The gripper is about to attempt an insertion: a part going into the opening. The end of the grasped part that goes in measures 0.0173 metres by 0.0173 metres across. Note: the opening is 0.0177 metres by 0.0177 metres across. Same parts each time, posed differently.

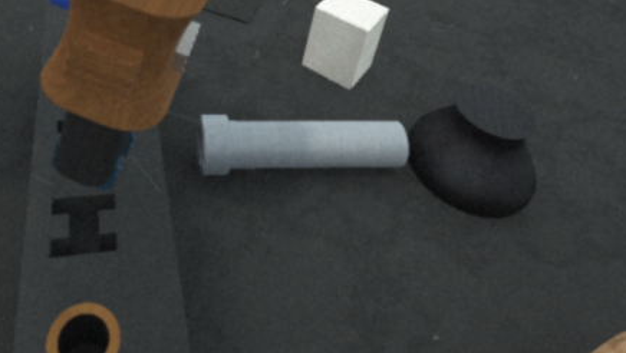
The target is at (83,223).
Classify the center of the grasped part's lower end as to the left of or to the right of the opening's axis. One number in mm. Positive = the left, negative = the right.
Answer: -2.3
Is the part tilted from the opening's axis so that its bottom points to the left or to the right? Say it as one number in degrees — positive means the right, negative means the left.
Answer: -12
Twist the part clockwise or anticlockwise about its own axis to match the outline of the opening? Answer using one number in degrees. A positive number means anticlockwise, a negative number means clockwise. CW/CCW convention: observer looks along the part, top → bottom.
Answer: +23
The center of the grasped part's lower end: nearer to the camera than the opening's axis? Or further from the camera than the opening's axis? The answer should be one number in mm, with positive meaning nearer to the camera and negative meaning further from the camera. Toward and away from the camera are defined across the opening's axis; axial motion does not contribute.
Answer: -9.4
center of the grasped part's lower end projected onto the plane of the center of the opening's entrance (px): (91,193)

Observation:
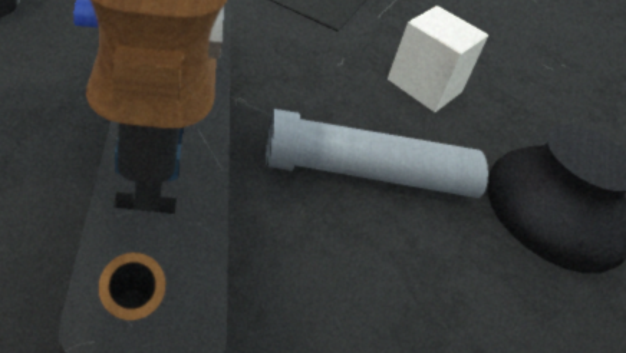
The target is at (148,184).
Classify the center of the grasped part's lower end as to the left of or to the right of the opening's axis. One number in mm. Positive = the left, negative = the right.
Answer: 0.0
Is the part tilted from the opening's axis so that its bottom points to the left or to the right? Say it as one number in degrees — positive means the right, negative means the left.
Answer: 0
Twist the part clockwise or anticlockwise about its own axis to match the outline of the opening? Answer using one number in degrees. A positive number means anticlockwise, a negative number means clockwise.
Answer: 0
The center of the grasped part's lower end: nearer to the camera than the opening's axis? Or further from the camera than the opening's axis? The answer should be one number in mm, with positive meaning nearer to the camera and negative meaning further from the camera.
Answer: 0.0
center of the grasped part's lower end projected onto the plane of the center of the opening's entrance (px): (148,184)

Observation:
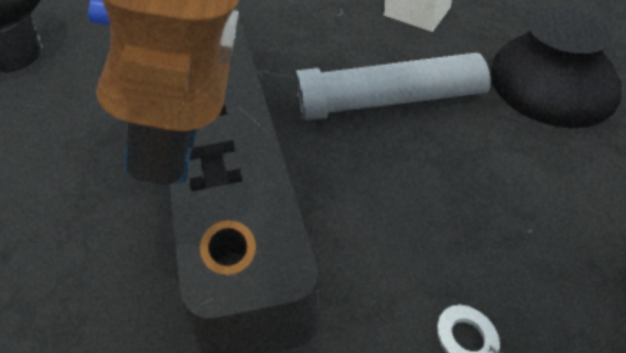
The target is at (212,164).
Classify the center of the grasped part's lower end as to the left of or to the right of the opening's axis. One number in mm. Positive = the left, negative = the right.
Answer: +15.6
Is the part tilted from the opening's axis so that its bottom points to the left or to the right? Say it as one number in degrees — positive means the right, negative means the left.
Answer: -13
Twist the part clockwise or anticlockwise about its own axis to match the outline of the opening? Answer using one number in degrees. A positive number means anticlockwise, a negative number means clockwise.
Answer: +16
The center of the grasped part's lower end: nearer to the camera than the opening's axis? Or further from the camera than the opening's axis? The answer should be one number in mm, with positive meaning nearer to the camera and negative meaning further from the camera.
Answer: +17.2
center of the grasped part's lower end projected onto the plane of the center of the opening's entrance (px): (177,221)

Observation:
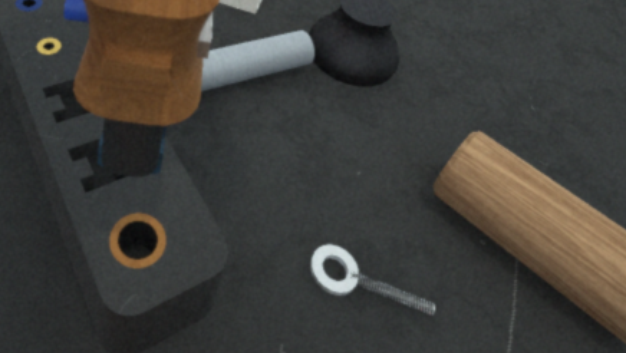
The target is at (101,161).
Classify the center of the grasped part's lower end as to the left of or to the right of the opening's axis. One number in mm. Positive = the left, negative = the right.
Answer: -9.4
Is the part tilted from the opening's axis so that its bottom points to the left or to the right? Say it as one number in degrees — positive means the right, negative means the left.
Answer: -1
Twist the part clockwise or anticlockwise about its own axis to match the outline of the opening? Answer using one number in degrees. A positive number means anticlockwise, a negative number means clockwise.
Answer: +33
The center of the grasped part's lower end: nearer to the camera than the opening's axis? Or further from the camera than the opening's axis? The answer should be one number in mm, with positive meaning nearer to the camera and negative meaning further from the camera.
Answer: +14.4
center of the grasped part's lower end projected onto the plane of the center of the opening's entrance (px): (128,200)

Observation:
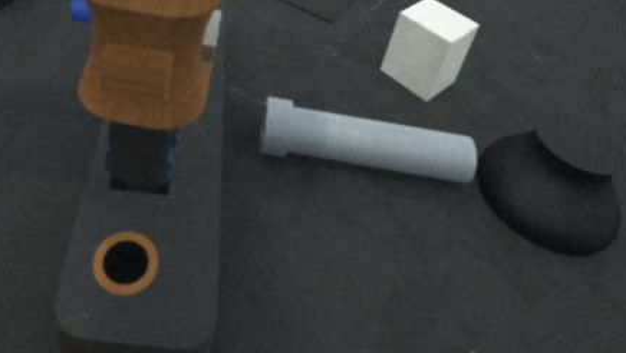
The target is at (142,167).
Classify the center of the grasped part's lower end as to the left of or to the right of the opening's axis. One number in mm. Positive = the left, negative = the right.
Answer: 0.0
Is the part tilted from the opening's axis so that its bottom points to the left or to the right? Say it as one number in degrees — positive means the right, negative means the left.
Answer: -1
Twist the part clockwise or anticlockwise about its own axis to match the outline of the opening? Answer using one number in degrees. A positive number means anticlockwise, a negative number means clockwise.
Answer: +5
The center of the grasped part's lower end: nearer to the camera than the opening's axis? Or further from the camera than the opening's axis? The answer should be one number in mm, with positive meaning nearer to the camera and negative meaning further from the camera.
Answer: +5.6
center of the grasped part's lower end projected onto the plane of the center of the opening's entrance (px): (141,182)

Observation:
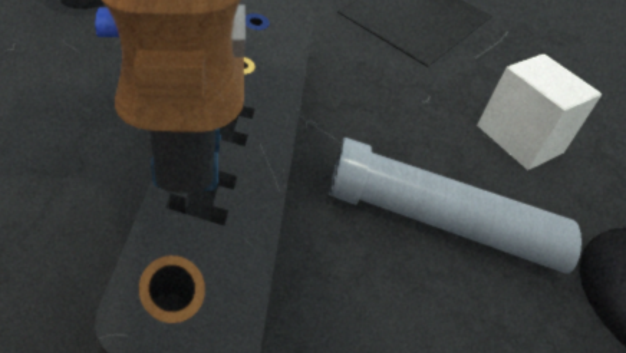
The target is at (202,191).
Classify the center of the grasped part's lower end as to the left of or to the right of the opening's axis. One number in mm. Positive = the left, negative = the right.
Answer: +4.8
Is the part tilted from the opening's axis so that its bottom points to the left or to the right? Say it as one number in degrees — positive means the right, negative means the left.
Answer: +7
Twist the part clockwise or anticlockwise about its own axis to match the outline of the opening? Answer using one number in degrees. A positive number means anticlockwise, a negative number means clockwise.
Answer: -11
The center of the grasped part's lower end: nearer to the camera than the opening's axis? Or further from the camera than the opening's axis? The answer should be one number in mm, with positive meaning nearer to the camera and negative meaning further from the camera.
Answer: +3.1
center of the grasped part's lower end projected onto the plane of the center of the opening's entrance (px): (185,197)

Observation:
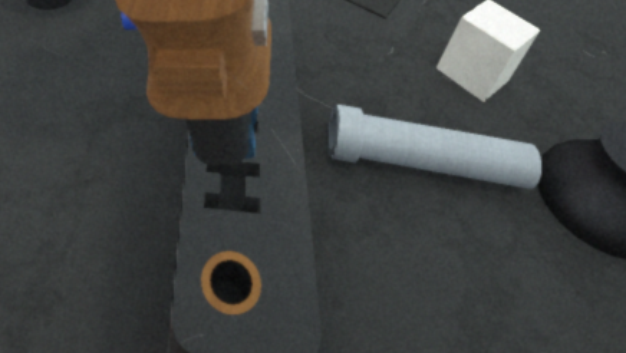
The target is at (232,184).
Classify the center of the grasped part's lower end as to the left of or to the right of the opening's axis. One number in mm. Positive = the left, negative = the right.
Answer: +4.1
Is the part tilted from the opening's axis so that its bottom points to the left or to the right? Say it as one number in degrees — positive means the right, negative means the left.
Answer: +14
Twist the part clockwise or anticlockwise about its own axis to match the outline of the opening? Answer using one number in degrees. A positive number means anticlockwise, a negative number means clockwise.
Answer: +4
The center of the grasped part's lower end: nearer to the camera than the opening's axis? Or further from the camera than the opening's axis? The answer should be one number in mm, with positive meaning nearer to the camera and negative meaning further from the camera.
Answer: -0.1
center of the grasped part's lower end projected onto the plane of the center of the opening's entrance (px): (220,181)

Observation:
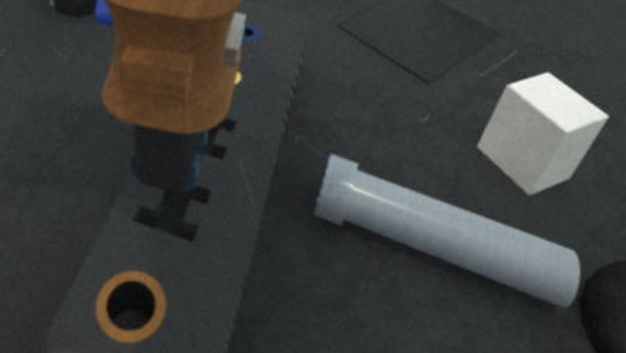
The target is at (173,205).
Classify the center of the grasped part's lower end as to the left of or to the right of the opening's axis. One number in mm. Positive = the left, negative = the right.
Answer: +1.9
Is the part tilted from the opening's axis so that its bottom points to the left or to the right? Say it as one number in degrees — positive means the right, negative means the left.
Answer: +1
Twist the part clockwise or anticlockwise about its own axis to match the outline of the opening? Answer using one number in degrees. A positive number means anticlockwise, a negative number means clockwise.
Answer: -6
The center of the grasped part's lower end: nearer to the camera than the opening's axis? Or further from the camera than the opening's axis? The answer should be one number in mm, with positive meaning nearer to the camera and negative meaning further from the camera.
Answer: -4.7
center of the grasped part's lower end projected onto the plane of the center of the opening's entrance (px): (168,190)
